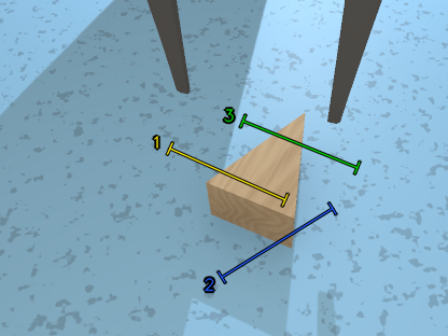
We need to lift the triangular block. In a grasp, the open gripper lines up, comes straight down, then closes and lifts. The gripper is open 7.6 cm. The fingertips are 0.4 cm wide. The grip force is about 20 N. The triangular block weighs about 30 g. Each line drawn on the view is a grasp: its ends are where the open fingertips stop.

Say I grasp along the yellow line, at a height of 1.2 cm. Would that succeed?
No
